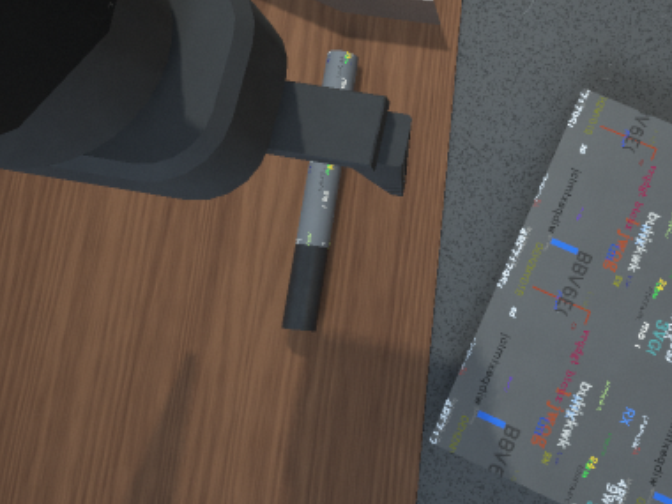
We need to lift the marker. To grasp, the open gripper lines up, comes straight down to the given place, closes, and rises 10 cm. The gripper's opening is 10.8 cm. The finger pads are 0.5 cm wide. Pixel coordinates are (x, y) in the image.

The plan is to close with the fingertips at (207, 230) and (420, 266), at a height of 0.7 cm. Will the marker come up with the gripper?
Yes
